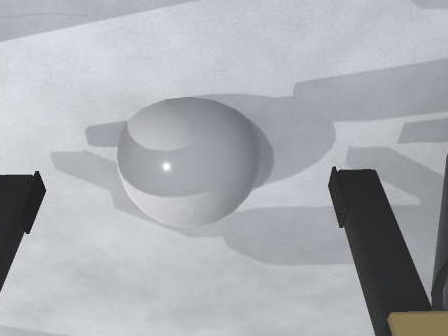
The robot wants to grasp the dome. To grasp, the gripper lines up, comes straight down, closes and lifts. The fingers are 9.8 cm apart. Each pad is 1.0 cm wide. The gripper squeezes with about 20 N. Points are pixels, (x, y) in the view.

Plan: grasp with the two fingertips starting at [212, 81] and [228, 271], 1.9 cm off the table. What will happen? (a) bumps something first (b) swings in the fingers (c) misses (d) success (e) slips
e
